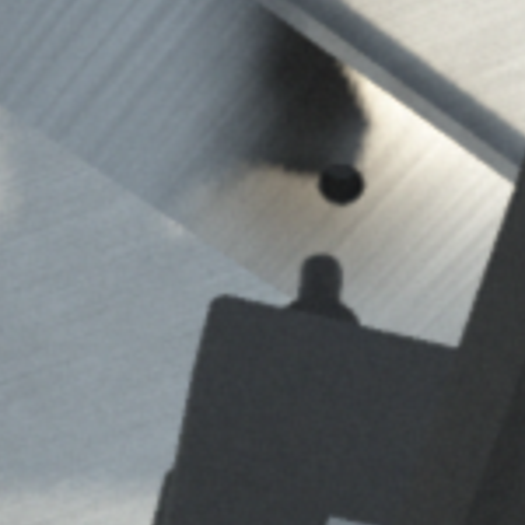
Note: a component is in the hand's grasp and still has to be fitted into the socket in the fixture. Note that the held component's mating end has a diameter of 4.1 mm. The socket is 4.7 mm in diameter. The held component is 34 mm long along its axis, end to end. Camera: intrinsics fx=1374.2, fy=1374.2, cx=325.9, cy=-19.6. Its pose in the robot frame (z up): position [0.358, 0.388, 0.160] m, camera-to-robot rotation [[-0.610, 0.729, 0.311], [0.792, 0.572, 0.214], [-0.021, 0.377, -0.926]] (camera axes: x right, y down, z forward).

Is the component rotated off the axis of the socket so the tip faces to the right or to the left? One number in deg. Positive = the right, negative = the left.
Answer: +1
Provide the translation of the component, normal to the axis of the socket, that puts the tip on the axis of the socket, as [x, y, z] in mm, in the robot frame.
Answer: [-0.7, 1.6, 0.0]
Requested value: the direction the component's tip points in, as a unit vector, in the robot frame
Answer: [-0.01, 0.01, -1.00]
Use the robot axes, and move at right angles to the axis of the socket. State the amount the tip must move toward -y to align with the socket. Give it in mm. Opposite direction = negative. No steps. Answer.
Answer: -1.6
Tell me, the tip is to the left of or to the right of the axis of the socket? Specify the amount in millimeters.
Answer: Left, 1.7 mm
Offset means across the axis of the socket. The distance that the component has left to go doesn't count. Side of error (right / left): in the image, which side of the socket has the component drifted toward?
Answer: Left
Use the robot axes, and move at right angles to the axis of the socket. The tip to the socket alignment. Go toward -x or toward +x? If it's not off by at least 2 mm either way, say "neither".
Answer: neither
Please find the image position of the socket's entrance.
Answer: (341, 185)
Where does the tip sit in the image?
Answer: (321, 270)
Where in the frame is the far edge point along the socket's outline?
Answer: (340, 204)
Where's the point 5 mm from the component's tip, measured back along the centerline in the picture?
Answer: (319, 301)
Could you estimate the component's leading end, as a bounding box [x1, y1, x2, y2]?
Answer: [299, 252, 342, 288]
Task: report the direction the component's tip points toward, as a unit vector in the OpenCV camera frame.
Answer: [0.03, -0.38, 0.92]
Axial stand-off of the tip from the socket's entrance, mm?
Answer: 16.7 mm
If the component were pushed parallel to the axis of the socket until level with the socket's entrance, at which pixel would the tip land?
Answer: (325, 181)
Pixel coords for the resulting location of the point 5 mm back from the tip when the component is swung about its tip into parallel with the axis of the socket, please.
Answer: (320, 301)
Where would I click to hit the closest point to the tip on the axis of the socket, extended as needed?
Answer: (339, 274)
